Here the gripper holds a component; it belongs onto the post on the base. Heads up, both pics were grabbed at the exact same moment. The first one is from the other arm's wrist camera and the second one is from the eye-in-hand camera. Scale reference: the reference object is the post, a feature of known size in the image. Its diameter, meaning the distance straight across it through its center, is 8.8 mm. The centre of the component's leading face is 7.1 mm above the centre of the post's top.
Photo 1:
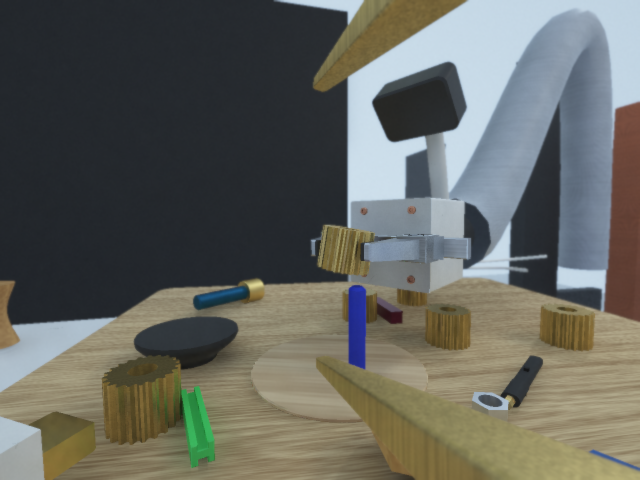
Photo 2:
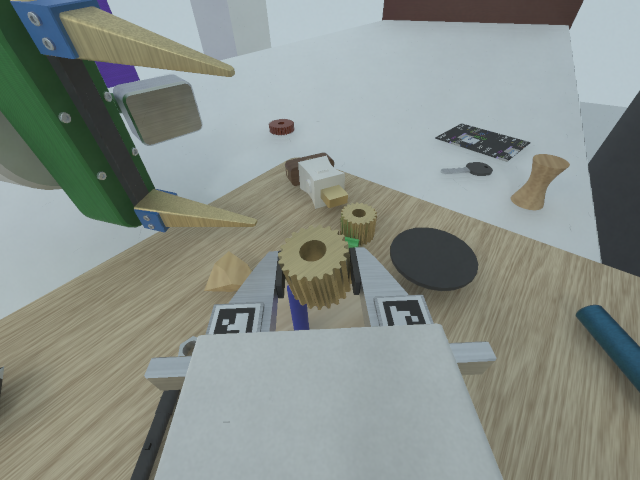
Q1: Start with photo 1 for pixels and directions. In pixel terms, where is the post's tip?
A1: [357, 286]
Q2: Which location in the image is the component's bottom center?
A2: [342, 268]
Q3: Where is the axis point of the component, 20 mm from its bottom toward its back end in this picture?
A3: [348, 232]
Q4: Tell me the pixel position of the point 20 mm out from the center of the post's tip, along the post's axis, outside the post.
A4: [357, 247]
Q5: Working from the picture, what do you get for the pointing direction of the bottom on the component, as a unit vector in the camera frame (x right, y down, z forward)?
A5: [-0.15, 0.98, 0.10]
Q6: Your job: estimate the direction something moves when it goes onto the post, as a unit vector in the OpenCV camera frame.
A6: [0.01, 1.00, 0.07]
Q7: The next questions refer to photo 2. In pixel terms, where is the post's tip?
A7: [295, 285]
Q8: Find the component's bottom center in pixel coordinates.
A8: [321, 281]
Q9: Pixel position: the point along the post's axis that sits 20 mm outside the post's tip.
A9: [291, 256]
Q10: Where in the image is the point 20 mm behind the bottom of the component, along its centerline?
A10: [313, 253]
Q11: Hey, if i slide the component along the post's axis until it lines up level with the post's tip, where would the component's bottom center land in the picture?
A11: [321, 291]
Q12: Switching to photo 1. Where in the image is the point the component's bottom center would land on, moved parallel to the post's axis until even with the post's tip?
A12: [342, 281]
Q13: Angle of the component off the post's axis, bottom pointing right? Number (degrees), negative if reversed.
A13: -9
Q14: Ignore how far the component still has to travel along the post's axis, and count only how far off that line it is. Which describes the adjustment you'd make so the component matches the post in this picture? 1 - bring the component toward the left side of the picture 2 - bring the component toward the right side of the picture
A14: 2
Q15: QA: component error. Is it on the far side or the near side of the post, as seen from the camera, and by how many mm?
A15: Far side, 10.3 mm
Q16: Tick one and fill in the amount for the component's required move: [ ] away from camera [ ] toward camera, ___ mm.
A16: Toward camera, 10.3 mm
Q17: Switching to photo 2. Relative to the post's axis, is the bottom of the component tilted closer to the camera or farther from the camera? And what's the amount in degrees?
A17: Farther, 4 deg
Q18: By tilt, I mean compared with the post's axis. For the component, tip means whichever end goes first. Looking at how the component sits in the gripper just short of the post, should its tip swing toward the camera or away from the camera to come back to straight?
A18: Its tip should swing 4° toward the camera.
